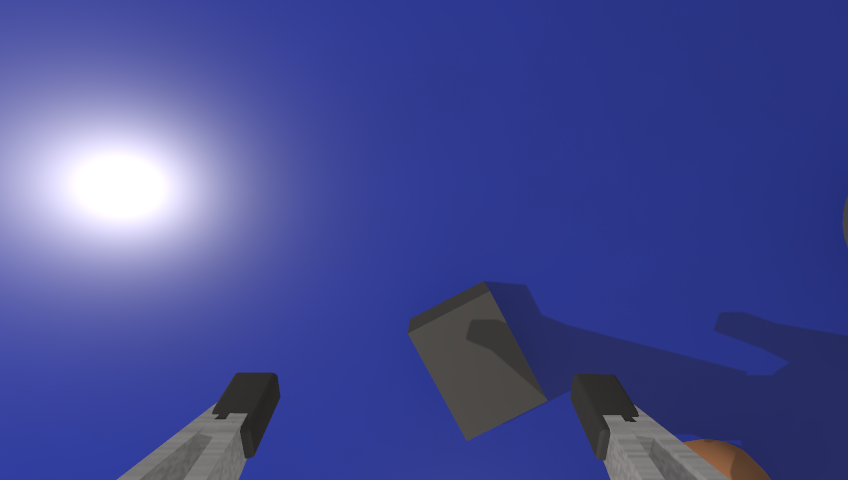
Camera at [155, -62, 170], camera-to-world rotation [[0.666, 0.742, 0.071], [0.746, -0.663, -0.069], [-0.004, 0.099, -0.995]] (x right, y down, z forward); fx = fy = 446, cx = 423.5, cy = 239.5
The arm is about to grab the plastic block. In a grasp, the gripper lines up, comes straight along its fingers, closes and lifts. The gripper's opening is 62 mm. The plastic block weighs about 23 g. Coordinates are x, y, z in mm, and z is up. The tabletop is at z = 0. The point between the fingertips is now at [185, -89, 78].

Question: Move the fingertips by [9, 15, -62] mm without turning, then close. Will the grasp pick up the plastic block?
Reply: No.

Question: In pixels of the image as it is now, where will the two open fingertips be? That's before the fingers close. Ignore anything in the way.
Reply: [386, 301] and [563, 302]

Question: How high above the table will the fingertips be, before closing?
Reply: 17 mm
